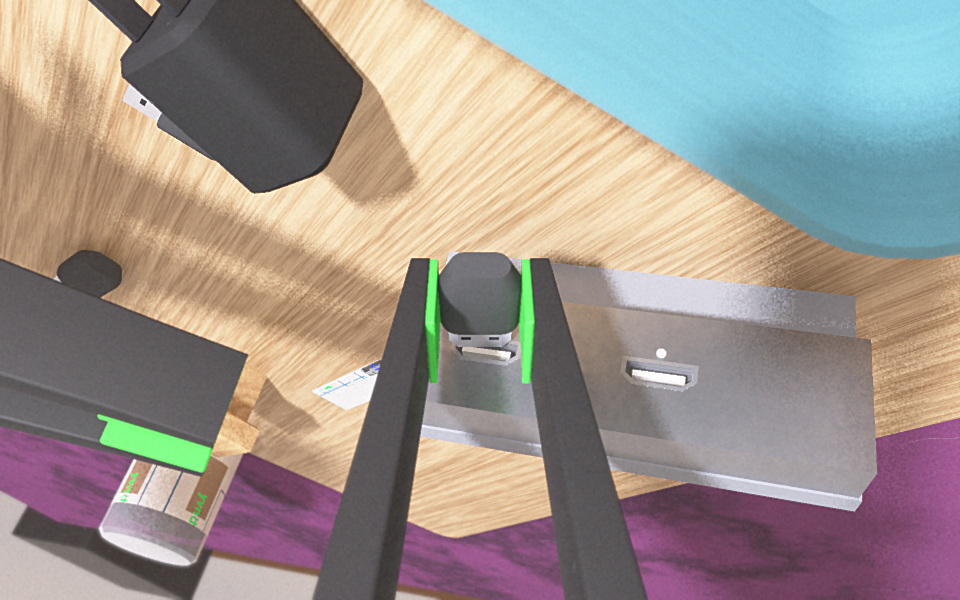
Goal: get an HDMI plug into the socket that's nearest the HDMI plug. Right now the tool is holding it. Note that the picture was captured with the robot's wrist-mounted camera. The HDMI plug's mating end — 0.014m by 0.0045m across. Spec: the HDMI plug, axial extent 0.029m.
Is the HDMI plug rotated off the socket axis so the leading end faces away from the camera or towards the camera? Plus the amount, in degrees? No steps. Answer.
Away, 4°
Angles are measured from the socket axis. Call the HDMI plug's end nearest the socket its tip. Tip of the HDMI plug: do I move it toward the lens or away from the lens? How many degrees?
Toward the lens, 4°
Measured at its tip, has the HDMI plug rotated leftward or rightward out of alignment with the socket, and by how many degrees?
Leftward, 7°
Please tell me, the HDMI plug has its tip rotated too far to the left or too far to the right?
Too far to the left.
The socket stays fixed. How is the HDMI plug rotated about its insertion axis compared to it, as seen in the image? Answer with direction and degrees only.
counterclockwise 13 degrees
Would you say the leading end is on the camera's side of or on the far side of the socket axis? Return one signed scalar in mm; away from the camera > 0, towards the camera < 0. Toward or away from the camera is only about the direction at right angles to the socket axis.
2.0
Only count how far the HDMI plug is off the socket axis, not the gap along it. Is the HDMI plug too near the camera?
No
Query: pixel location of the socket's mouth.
(485, 349)
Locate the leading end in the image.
(480, 338)
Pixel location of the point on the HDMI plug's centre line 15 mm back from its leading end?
(480, 304)
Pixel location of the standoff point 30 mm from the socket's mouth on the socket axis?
(467, 270)
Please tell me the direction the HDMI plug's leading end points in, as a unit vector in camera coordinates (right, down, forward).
[0.00, 0.53, 0.85]
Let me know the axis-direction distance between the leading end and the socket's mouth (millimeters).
1.9 mm
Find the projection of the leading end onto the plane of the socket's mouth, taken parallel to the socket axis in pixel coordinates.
(481, 343)
